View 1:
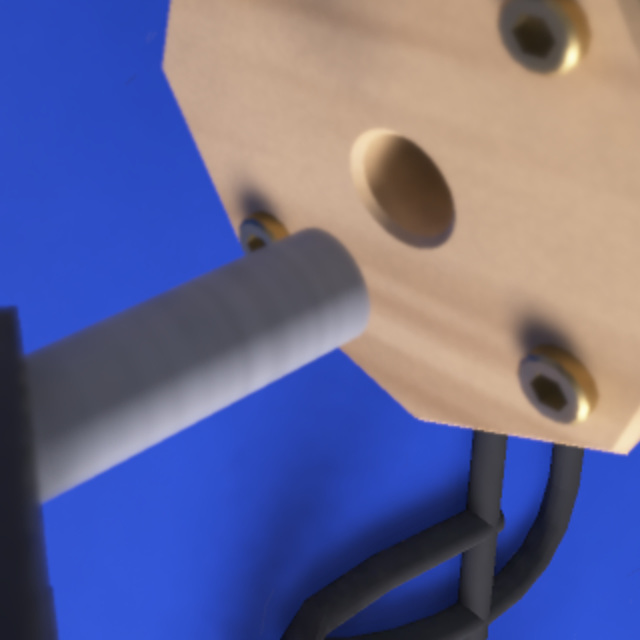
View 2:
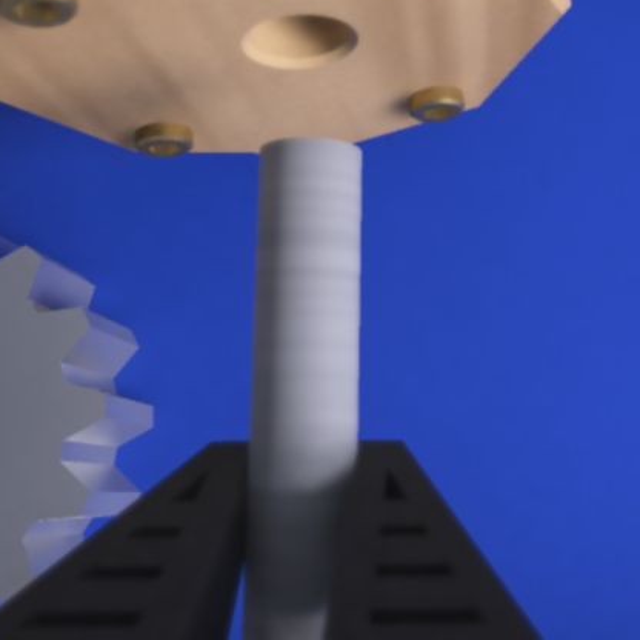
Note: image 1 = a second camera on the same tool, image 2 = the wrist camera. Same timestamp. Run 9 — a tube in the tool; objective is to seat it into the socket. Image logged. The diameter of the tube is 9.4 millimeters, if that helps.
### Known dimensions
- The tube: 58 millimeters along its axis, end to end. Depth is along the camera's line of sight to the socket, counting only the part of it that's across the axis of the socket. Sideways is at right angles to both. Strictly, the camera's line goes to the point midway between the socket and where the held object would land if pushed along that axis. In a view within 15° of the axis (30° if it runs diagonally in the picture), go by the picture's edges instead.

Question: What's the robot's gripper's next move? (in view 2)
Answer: Tilt the tube's rear end 6 degrees right and 6 degrees to the near side, pivoting on its tip. Move the tube 3 mm to the far side. Then guide it straight in.
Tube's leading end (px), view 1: (328, 283)
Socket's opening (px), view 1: (401, 189)
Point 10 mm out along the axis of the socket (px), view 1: (323, 245)
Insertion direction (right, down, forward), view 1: [0.74, -0.40, 0.54]
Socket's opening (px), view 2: (300, 43)
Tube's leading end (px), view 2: (311, 151)
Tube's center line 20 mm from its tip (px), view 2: (305, 368)
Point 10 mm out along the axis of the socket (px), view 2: (308, 134)
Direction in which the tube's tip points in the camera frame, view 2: [-0.01, -0.98, 0.22]
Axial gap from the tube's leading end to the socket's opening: 13 mm
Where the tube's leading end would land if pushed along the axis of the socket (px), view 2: (300, 27)
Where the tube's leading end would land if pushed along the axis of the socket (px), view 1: (431, 207)
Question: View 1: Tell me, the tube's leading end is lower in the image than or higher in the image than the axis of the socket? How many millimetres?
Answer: 3 mm lower
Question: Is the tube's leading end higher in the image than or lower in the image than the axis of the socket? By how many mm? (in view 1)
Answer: 3 mm lower
